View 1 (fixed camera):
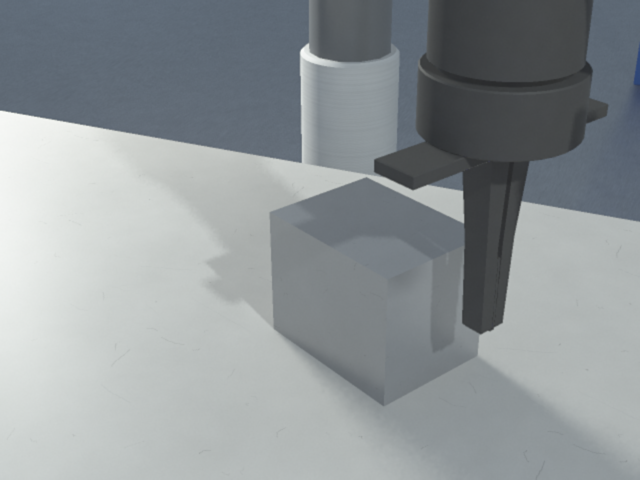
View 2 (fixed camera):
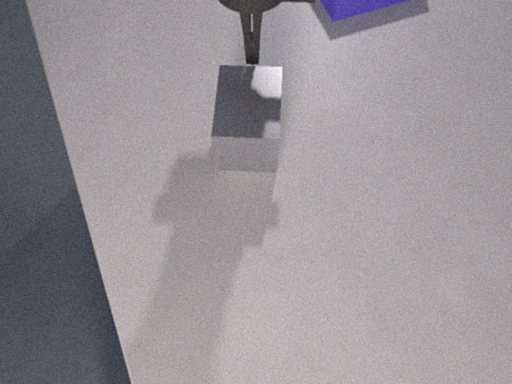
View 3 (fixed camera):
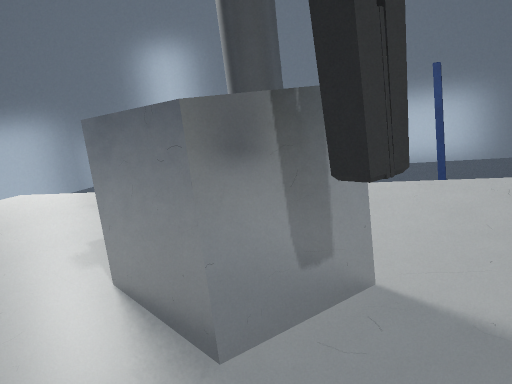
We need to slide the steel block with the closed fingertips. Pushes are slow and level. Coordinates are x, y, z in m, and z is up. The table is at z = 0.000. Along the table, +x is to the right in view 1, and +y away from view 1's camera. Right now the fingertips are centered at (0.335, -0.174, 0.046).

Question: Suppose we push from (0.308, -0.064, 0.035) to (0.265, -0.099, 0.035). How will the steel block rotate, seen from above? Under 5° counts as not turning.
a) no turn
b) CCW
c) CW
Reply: b
